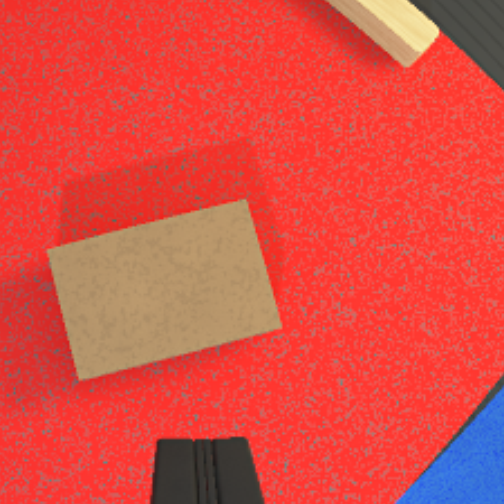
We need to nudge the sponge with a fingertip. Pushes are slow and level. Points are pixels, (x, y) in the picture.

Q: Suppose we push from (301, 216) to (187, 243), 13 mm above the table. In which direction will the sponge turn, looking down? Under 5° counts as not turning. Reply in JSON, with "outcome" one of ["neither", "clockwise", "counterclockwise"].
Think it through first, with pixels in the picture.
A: In the picture, it goes mostly left.
The center of mass is at (163, 291).
The push's line passes above the center of mass.
Pushing left, above the center of mass, turns it counterclockwise.
Answer: {"outcome": "counterclockwise"}
